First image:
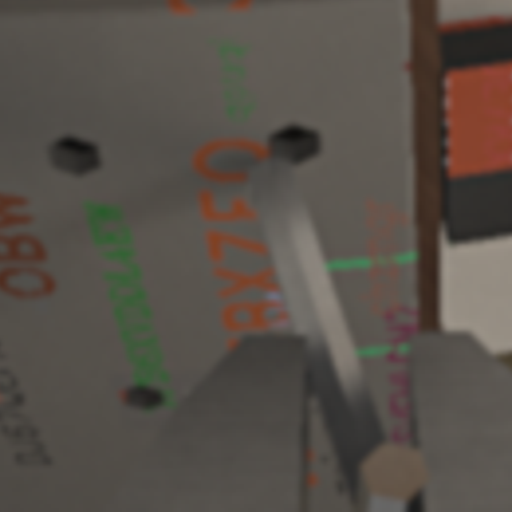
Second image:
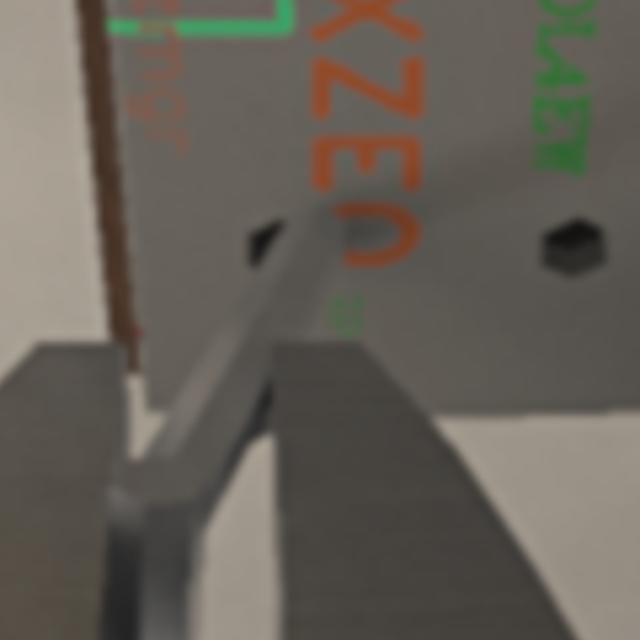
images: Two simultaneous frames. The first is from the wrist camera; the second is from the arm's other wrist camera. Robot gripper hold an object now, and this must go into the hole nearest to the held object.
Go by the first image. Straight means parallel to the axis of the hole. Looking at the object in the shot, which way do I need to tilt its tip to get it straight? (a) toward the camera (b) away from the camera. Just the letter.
b

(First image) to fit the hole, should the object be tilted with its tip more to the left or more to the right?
right

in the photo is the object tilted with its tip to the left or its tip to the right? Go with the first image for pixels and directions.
left

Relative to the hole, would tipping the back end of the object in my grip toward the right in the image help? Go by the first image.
No

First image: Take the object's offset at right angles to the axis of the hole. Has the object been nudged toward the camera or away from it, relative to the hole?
Away from it

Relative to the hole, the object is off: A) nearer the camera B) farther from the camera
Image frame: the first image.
B

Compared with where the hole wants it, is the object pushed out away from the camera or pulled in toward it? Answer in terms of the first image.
Pushed out

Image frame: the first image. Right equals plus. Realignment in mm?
3 mm
